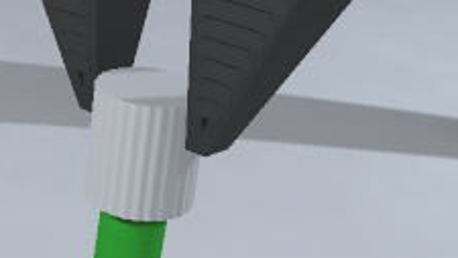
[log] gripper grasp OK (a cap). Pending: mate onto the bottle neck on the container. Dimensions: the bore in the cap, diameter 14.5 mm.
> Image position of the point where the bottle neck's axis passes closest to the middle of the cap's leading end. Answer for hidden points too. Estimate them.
x=136, y=195

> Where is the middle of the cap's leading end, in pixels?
x=139, y=196

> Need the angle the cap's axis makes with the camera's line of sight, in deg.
64

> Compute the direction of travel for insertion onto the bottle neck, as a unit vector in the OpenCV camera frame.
[-0.13, 0.93, 0.34]

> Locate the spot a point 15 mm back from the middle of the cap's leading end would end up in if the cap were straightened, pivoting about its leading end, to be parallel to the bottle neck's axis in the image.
x=151, y=120

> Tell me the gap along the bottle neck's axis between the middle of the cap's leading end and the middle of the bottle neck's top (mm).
3

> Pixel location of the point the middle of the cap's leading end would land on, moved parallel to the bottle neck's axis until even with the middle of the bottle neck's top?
x=136, y=212

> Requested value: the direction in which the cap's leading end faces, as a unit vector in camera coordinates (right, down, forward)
[-0.09, 0.92, 0.39]

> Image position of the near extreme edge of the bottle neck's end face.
x=132, y=225

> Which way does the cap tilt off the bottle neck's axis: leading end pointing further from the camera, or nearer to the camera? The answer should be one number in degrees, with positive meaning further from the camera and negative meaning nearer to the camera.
3

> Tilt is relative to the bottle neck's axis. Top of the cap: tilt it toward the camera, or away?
Away

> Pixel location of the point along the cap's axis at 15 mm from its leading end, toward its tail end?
x=148, y=121

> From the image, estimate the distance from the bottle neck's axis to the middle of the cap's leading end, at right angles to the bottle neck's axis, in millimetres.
0
